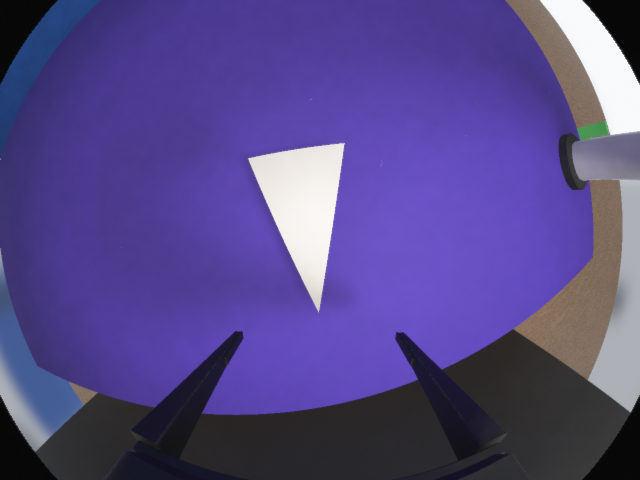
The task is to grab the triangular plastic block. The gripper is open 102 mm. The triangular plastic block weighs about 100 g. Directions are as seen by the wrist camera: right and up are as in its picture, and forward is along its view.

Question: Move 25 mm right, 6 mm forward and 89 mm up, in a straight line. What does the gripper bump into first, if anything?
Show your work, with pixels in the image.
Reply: Path of the gripper's tip: (319, 338) to (358, 200)
Height above the table: 58 mm to 42 mm
Nothing is in the way.
Answer: Nothing
